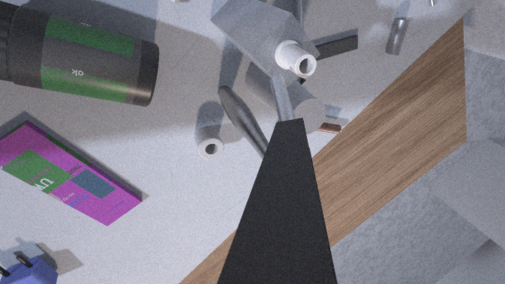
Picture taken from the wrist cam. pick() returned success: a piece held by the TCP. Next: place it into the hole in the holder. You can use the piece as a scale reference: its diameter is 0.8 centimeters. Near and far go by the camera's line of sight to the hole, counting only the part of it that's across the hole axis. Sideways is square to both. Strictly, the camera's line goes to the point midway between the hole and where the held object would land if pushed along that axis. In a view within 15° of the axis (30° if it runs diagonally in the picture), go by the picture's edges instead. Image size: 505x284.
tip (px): (277, 81)
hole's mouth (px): (306, 66)
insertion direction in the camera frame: [-0.44, -0.50, 0.74]
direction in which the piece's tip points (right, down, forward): [-0.20, -0.76, 0.62]
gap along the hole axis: 2.9 mm
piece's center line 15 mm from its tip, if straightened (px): (288, 91)
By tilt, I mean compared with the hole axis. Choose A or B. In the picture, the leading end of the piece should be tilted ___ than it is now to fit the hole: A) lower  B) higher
A
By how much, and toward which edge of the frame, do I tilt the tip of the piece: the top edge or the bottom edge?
21° toward the bottom edge
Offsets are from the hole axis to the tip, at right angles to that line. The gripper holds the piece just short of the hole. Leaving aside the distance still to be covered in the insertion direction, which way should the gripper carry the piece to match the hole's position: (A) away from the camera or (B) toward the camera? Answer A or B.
A
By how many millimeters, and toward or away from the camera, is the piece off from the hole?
11.7 mm toward the camera.
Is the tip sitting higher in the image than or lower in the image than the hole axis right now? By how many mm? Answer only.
lower, 15.9 mm
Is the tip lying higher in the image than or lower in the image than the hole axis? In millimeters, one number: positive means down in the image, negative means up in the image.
+15.9
